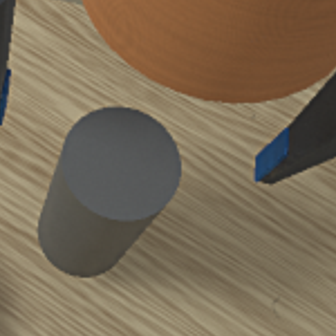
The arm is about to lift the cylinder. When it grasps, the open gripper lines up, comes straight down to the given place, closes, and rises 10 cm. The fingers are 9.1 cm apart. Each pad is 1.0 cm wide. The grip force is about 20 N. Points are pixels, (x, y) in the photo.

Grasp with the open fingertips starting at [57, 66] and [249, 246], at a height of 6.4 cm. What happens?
It slips out as the fingers close.
